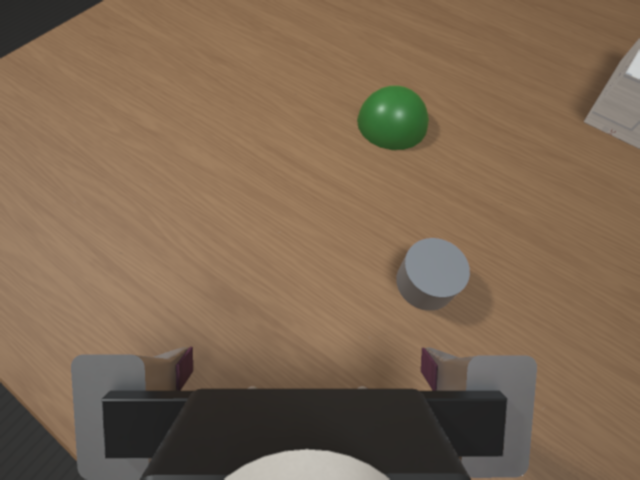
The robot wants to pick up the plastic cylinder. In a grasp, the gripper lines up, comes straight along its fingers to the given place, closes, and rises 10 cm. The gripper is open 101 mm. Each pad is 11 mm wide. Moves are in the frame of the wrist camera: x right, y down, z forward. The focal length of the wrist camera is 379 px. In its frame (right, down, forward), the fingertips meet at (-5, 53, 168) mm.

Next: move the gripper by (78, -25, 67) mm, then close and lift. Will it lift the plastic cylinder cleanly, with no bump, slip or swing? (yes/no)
yes

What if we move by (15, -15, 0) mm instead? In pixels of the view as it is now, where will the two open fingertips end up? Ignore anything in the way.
(226, 324) and (453, 325)

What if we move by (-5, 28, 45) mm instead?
(211, 383) and (391, 383)

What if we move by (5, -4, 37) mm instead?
(225, 329) and (411, 329)
